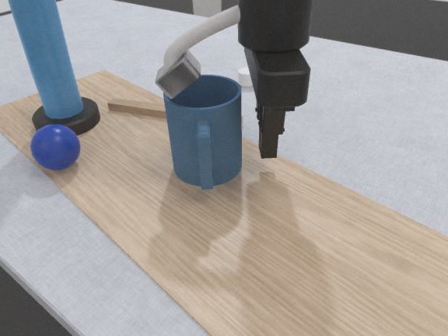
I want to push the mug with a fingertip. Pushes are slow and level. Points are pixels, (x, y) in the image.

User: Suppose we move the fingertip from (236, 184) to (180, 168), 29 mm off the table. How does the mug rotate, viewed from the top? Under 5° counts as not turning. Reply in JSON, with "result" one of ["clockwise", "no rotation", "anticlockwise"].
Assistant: {"result": "clockwise"}
